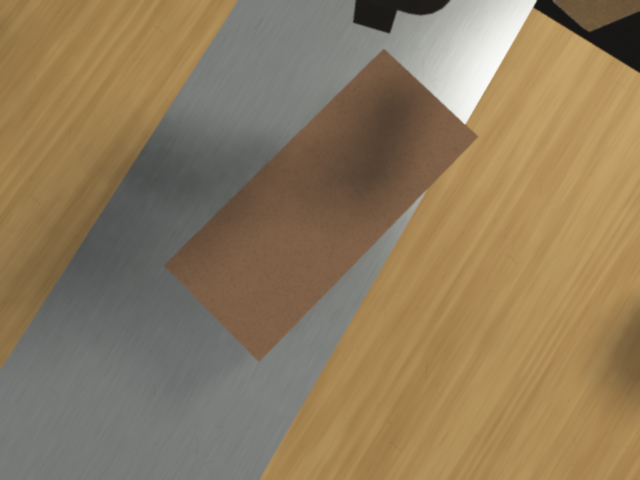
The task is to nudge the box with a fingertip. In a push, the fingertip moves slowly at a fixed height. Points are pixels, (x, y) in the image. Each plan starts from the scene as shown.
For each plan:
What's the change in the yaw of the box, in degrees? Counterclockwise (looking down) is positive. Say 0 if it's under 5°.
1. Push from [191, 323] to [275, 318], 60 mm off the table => 16
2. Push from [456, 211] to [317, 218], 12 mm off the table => 27
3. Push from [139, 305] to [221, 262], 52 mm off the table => 0
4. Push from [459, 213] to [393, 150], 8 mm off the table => 24
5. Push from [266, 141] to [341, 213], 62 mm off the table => -13
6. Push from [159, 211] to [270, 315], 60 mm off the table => 35
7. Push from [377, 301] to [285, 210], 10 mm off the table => -33
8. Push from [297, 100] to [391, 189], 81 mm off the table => -39
